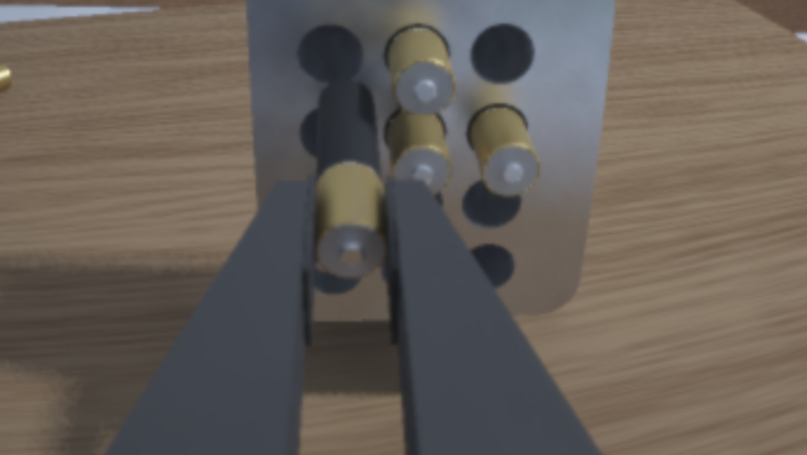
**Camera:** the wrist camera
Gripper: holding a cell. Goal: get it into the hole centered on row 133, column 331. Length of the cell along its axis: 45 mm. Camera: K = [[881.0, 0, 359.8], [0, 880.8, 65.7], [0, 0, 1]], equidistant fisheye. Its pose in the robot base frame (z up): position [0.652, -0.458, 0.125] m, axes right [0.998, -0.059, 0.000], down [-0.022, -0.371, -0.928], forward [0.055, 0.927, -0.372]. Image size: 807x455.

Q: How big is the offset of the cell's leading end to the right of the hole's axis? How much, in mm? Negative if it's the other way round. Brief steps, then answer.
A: Tip at (346, 104), hole at (331, 133)
Gap along the axis ≈ 0.5 mm
Pushed straight in, it lands at (346, 103)
Its miss has a component of 14.9 px to the right
Scale that way ≈ 5.39 px/mm
Offset = 14.9 / 5.39 = 2.8 mm
Answer: 2.8

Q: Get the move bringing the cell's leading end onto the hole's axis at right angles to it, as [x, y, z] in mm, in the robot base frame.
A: [-2.8, 0.1, -6.3]

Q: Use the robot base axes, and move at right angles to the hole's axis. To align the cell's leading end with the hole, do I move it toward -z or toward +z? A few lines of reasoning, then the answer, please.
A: Move to the right ≈ -2.8 mm, along [1.00, -0.04, -0.01]
Move away from the viewer ≈ 6.3 mm, along [-0.01, 0.00, -1.00]
z: -2.8 × -0.01 + 6.3 × -1.0 = -6.3 mm
Answer: -z

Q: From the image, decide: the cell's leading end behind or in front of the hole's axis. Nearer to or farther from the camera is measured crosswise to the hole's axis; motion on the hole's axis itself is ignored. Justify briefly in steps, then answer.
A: Tip at (346, 104), hole at (331, 133)
Gap along the axis ≈ 0.5 mm
Pushed straight in, it lands at (346, 103)
Its miss has a component of 30.9 px toward the viewer
Scale that way ≈ 4.87 px/mm
Offset = 30.9 / 4.87 = 6.3 mm
Answer: in front

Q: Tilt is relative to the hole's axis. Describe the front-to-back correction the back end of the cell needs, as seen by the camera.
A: Leaning toward the camera

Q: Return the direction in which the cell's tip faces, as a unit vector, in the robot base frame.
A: [0.03, 1.00, 0.07]

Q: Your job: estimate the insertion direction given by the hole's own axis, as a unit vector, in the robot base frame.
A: [0.04, 1.00, 0.00]

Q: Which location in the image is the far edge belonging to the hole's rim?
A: (331, 162)

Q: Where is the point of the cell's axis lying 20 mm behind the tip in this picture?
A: (348, 161)

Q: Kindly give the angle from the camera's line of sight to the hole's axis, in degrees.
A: 26

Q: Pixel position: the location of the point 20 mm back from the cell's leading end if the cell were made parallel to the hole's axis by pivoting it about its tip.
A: (347, 154)

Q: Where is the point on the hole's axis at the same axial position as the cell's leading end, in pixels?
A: (331, 134)

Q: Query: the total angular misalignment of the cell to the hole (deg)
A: 4
